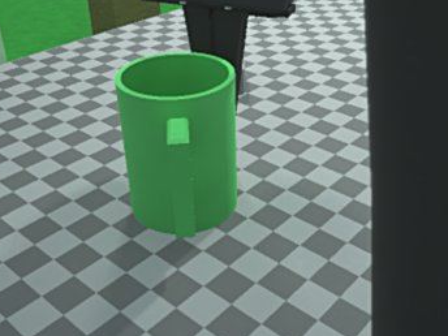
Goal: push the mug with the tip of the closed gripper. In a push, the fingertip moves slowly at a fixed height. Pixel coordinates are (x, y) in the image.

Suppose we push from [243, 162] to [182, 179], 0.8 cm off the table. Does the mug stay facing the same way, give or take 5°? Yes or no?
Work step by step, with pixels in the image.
In the image, it goes mostly left.
The center of mass is at [181, 154]. Projected to the push's height, it's at [184, 196].
The push's line passes above the center of mass.
Pushing left, above the center of mass, turns it counterclockwise.
Answer: No
